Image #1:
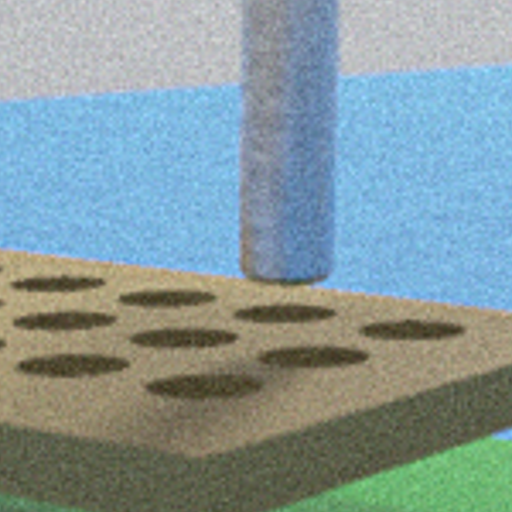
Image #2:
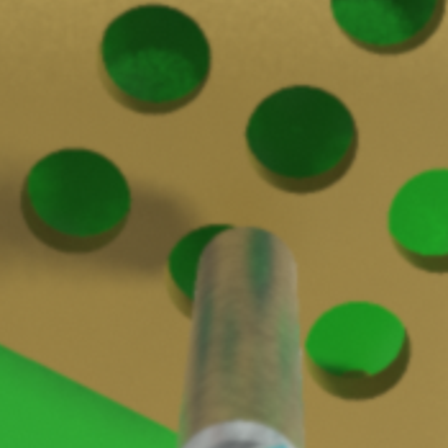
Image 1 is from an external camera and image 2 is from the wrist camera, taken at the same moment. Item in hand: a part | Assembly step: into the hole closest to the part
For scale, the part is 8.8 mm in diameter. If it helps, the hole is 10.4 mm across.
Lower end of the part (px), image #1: [286, 278]
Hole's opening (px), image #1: [313, 356]
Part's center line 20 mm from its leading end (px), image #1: [289, 56]
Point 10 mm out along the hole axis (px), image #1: [312, 246]
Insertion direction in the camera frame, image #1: [0.01, 0.98, 0.20]
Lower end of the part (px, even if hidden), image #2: [247, 269]
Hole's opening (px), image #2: [219, 276]
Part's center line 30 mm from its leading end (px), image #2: [242, 408]
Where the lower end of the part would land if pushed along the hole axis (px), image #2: [246, 248]
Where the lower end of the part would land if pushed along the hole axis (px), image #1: [287, 350]

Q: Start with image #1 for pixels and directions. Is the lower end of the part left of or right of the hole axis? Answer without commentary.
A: Left

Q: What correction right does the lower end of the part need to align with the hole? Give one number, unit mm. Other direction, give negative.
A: 2.4

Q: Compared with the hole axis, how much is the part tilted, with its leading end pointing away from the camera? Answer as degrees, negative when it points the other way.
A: 1

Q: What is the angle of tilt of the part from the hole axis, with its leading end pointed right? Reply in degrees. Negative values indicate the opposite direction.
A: -2

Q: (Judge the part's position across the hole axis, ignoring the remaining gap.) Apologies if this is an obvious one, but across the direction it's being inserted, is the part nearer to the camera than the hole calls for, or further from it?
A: further

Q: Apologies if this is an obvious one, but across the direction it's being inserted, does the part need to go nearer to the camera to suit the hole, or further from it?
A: nearer
